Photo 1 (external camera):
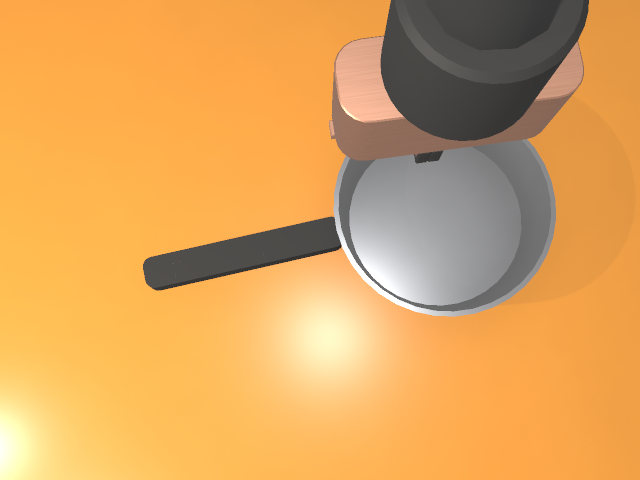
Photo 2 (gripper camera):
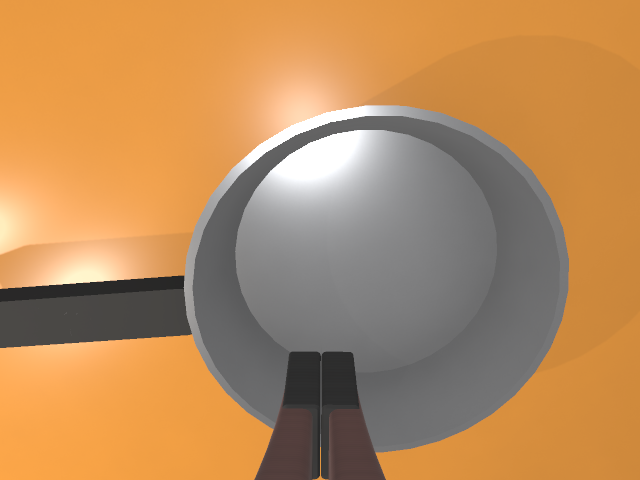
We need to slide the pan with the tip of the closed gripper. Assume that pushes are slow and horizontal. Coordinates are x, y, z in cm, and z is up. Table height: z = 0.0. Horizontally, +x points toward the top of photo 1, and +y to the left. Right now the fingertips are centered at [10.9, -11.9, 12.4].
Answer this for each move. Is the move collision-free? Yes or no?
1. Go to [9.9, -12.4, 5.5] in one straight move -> Yes
